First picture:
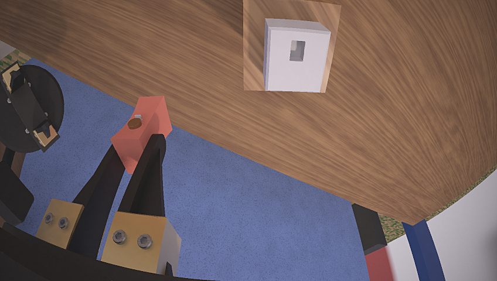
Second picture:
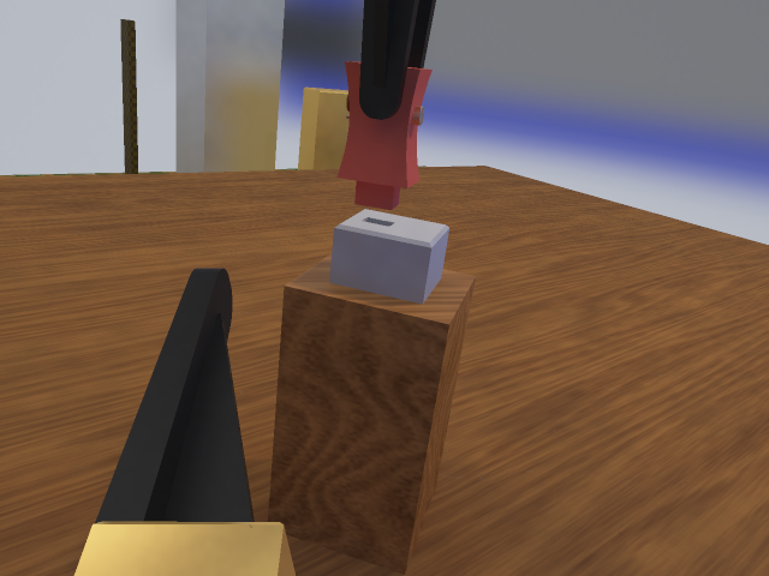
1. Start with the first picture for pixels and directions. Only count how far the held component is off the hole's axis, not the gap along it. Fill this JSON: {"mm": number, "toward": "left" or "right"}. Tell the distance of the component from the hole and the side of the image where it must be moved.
{"mm": 68, "toward": "right"}
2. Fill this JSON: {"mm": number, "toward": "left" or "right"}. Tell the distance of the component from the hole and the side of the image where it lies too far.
{"mm": 68, "toward": "left"}
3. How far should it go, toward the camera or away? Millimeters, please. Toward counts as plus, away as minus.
+33 mm
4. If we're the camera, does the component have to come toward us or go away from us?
toward us
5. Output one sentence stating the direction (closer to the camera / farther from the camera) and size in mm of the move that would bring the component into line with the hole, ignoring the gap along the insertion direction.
Move it 33 mm closer to the camera.
